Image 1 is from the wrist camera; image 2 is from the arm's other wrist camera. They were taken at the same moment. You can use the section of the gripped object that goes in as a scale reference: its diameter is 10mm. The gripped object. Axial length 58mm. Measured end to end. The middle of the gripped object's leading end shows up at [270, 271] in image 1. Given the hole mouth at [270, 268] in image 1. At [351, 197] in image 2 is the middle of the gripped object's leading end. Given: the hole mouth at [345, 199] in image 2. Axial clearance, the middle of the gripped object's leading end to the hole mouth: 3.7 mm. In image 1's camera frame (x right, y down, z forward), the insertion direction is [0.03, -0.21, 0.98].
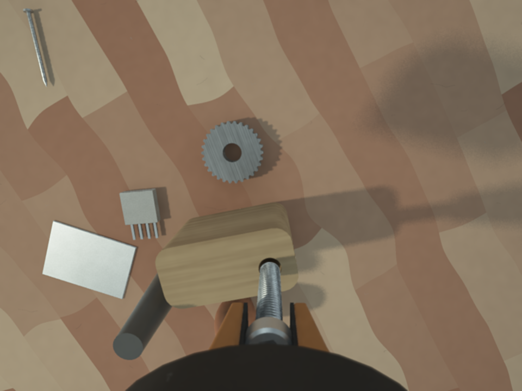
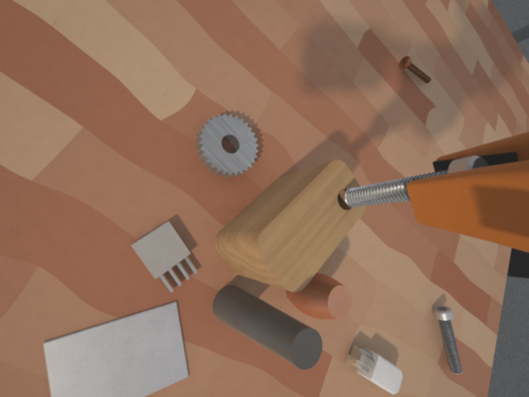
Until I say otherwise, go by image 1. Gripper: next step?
It's lined up and straight, so push it straight in.
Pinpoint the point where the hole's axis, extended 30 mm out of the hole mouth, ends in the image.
[269, 300]
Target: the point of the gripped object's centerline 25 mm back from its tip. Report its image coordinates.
[269, 297]
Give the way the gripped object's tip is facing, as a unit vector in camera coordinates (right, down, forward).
[0.04, -0.20, 0.98]
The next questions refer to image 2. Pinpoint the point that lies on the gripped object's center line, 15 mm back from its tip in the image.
[375, 194]
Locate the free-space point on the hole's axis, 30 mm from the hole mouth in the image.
[397, 191]
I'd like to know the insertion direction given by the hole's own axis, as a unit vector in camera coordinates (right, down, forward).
[-0.48, 0.11, 0.87]
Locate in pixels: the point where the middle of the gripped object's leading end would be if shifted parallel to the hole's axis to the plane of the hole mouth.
[345, 198]
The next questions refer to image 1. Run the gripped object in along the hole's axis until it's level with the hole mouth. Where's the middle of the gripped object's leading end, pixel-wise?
[270, 267]
